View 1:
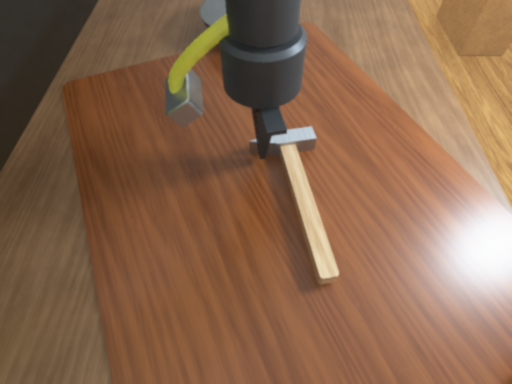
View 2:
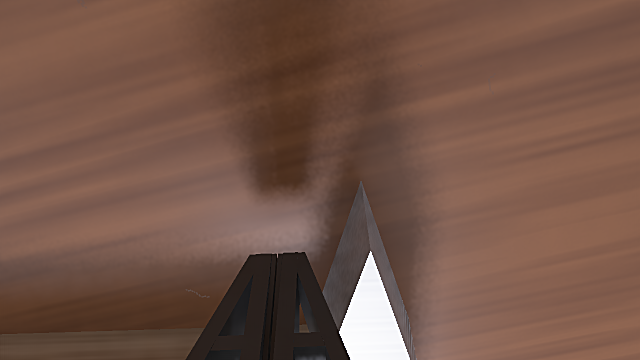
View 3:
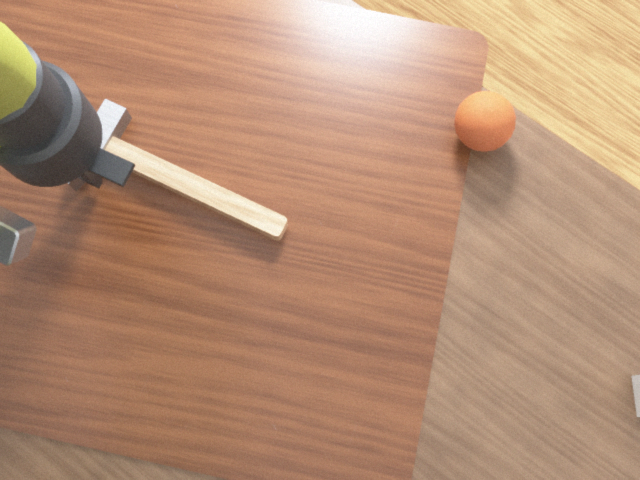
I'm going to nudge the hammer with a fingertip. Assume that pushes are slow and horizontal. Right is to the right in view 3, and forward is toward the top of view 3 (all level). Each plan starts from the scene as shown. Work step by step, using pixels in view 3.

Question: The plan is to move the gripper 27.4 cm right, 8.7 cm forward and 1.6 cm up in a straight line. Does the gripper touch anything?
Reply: Path of the gripper's tip: [95, 183] to [411, 82]
Height above the table: 0.9 cm to 2.5 cm
After 3.1 cm, a finger hits the hammer at [136, 169].
Answer: Yes

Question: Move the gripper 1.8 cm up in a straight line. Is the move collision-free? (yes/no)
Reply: Path of the gripper's tip: [95, 183] to [89, 176]
Height above the table: 0.9 cm to 2.7 cm
Nothing is in the way.
Answer: yes

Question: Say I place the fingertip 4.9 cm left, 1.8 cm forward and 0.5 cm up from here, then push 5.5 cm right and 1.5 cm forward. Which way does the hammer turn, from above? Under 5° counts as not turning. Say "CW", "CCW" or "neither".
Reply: Center of mass: [111, 145]
Path: [38, 161] to [103, 145]
Looking along the push, its line passes 0.1 cm left of the center of mass.
That leaves almost no lever to turn it.
Answer: neither
